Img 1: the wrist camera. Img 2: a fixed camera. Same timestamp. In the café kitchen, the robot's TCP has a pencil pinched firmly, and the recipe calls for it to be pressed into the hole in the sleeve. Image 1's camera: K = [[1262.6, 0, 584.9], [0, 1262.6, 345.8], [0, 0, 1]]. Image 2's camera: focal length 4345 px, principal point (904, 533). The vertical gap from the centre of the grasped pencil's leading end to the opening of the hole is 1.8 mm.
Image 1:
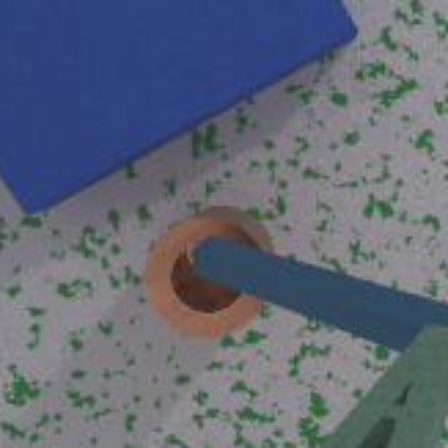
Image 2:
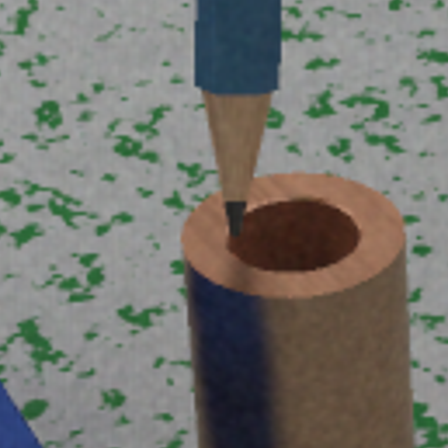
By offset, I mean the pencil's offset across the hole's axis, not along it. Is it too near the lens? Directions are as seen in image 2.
Yes
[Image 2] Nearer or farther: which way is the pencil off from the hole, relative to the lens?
Nearer
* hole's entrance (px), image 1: (207, 278)
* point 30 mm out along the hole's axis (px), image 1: (194, 296)
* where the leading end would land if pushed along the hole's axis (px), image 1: (188, 249)
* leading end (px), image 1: (187, 250)
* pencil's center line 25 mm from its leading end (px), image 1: (228, 264)
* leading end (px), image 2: (234, 236)
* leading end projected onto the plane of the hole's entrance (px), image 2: (235, 250)
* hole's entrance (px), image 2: (293, 233)
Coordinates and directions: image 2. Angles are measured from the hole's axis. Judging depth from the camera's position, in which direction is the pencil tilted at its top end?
Away from the camera's position
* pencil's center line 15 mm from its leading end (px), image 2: (237, 98)
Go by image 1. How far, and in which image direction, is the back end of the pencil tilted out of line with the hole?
21° to the right
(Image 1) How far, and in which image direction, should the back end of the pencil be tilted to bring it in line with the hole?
21° to the left
